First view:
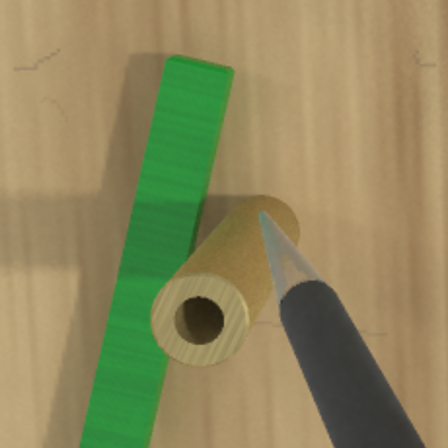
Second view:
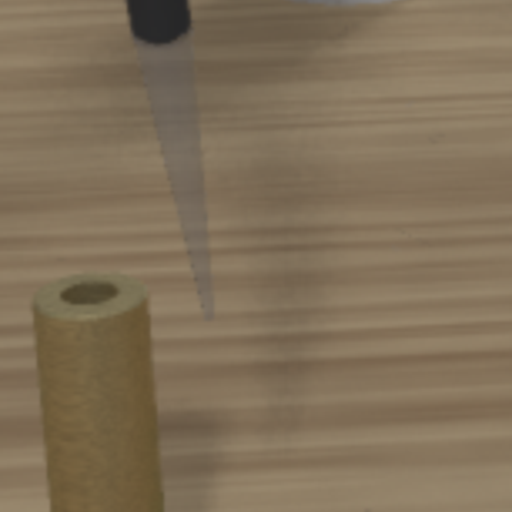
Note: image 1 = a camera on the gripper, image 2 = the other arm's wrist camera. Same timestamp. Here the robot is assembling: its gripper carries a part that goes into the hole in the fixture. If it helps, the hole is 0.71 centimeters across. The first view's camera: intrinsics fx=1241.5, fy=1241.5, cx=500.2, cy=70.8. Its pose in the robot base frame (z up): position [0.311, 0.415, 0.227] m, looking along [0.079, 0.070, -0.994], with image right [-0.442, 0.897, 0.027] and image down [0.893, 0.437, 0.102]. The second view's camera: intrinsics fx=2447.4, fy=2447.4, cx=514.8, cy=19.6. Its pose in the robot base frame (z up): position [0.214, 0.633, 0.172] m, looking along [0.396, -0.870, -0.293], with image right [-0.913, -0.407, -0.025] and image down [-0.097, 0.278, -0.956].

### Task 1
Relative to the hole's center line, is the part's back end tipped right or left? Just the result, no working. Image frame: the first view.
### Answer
Right
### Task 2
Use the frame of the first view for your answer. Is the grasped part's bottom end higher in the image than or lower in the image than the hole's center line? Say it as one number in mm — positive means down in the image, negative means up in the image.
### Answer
-15
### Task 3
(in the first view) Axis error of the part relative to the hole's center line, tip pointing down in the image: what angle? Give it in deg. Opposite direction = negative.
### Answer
-3
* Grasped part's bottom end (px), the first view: x=262, y=215
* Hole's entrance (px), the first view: x=199, y=320
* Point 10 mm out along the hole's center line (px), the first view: x=183, y=343
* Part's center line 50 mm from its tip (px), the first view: x=323, y=337
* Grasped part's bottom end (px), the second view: x=209, y=317
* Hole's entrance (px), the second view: x=89, y=293
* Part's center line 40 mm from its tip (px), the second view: x=162, y=35
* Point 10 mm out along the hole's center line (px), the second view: x=83, y=216
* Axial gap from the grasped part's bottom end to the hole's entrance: 0 mm
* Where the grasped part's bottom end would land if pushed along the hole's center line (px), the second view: x=209, y=319
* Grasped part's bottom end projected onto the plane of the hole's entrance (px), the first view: x=263, y=214
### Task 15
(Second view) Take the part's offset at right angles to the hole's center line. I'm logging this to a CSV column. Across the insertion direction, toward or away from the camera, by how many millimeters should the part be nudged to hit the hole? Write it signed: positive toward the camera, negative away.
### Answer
-11
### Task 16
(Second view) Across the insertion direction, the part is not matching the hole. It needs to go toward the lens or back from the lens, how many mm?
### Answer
Back from the lens, 11 mm.
